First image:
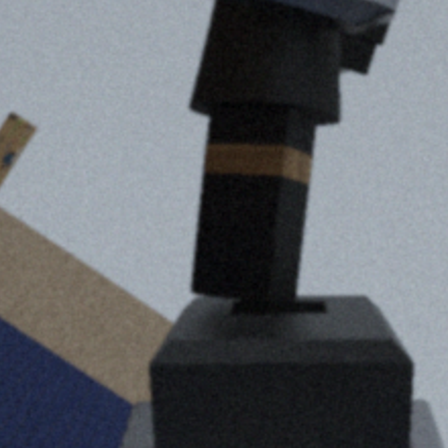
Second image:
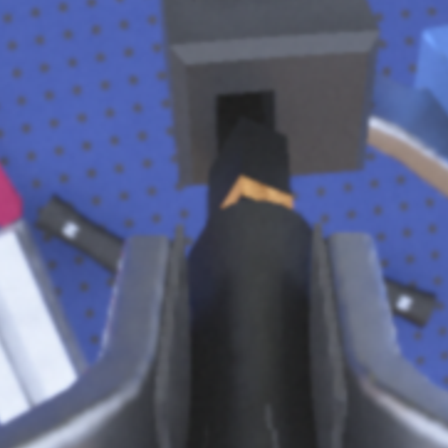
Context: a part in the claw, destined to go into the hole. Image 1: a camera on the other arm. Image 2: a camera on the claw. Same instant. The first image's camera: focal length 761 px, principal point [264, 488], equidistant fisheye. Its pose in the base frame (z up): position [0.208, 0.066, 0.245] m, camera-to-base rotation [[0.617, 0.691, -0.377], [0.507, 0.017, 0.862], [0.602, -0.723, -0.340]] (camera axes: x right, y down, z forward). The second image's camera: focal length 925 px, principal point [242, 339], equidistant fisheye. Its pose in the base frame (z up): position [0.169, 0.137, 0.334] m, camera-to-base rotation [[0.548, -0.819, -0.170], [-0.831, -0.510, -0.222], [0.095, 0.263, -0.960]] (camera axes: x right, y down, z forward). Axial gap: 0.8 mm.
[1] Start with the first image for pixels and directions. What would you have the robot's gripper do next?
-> Swing the part's tail end 7° to the left and 7° nearer to the camera, pivoting on its leading end. Turn it 28° anticlockwise, as seen from its tail end. Shift the part 3.2 mm to the right. Then push it straight in.

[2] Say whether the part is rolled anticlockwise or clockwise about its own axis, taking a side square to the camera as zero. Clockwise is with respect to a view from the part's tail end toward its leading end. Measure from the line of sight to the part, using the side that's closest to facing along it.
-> clockwise

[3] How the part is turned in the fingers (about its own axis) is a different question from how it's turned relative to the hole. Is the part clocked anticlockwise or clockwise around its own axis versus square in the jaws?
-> clockwise

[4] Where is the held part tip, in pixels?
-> [243, 299]

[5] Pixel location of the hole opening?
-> [278, 306]

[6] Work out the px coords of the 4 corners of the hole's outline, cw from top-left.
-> [232, 301], [324, 300], [327, 313], [228, 314]

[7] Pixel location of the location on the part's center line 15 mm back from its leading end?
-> [260, 139]

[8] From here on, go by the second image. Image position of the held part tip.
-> [247, 151]

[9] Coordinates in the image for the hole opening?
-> [246, 125]

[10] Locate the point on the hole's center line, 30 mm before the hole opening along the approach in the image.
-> [291, 347]

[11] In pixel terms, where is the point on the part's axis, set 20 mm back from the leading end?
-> [248, 274]

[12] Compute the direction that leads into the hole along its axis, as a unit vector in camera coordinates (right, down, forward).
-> [-0.13, -0.80, 0.59]

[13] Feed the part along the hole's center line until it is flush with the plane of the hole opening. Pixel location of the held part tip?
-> [246, 147]

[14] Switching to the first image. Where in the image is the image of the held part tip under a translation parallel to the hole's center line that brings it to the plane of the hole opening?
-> [243, 307]
